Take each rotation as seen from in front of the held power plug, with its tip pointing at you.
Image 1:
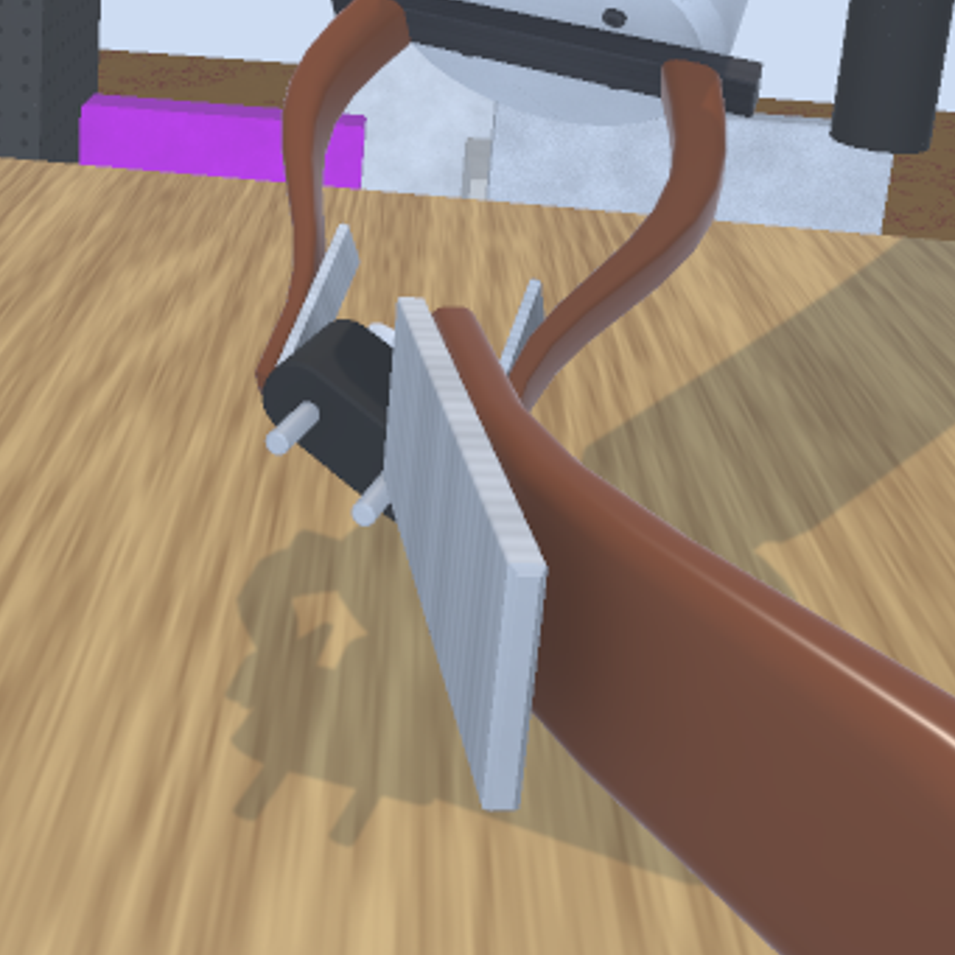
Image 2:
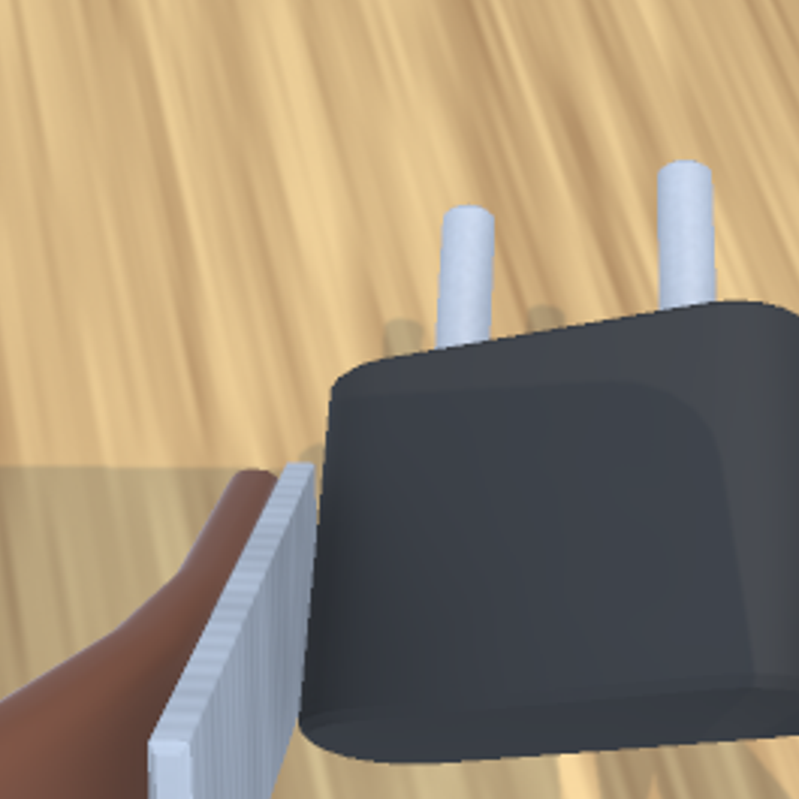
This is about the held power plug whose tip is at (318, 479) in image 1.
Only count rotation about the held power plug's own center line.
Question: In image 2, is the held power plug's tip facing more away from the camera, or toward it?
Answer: away
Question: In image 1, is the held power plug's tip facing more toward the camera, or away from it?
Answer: toward
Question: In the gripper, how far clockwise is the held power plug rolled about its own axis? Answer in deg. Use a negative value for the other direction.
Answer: 22
